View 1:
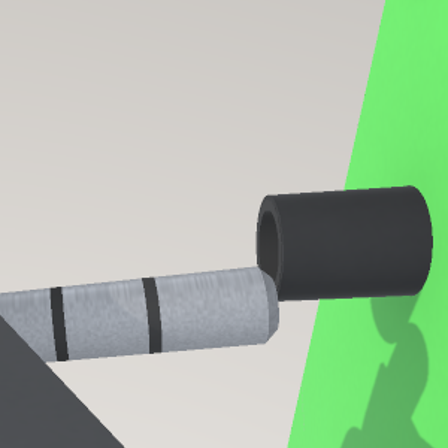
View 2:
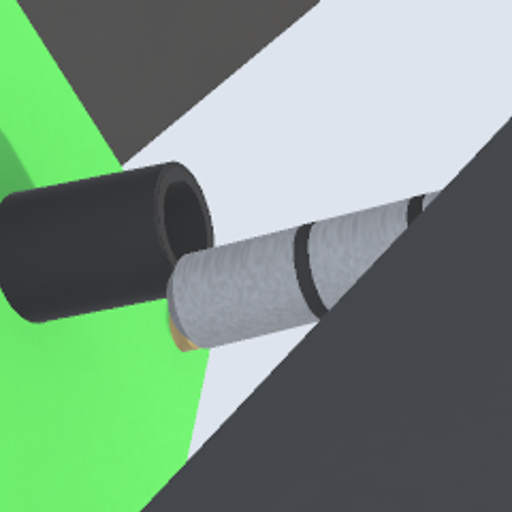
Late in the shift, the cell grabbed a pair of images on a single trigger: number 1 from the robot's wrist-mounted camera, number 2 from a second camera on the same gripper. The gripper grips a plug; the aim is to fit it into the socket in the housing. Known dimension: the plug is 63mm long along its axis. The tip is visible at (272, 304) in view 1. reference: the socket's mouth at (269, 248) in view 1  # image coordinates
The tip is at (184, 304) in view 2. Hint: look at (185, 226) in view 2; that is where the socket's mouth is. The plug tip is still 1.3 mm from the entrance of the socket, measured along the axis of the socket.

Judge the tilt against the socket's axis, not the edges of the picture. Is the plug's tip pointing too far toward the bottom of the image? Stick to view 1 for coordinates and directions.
No
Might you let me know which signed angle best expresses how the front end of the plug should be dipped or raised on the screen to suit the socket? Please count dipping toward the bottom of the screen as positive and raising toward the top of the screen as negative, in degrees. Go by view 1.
+3°
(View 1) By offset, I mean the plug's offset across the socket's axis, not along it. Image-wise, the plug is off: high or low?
Low
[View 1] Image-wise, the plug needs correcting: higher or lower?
Higher
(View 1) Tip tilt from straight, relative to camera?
3° toward the camera.
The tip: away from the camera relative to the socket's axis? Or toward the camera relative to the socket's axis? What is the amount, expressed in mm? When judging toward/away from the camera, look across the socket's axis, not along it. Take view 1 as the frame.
5.8 mm toward
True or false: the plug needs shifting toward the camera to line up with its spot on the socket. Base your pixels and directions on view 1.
False
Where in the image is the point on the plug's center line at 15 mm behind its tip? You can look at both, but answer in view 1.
(83, 321)
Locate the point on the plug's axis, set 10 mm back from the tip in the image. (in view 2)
(329, 268)
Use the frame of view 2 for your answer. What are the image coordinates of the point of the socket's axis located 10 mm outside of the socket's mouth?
(325, 199)
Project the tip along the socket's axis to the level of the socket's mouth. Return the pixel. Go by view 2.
(165, 308)
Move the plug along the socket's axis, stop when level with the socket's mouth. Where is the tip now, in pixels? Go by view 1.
(289, 303)
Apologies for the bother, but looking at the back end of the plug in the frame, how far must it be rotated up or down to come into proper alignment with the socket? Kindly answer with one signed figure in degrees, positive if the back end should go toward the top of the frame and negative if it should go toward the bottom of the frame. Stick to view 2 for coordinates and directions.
-3°
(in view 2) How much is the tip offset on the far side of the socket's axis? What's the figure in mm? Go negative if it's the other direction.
-5.4
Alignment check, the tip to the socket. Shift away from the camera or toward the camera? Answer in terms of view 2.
Away
